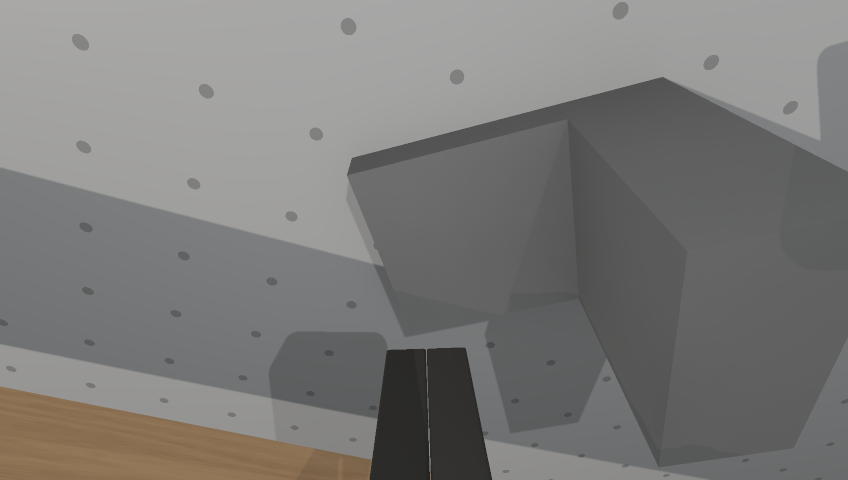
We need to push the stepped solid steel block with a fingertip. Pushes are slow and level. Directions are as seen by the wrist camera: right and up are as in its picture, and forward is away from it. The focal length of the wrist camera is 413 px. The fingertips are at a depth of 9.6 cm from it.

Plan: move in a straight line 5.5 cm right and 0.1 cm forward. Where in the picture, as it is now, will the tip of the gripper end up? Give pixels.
[662, 370]

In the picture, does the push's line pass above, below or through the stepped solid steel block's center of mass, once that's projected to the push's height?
Below it

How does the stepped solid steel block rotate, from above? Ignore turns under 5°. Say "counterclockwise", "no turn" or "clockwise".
counterclockwise

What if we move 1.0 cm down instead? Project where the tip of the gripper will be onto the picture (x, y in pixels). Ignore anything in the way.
[427, 415]
